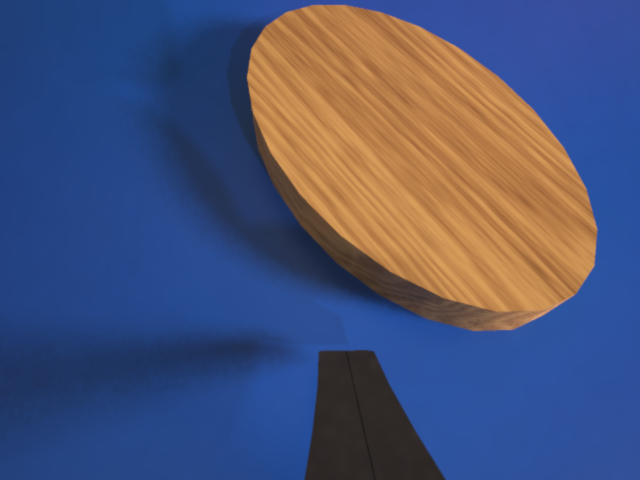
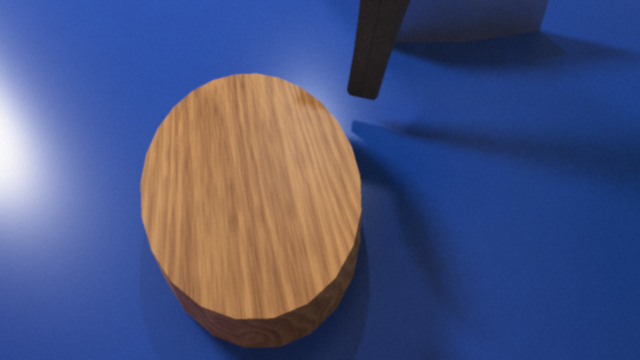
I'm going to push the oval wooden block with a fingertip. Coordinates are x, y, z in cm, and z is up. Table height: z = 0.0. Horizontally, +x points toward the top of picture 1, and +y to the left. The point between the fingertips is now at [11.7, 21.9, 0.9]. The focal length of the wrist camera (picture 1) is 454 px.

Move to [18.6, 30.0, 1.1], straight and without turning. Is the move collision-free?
Yes.

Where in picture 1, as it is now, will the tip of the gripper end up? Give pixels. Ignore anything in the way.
[68, 119]
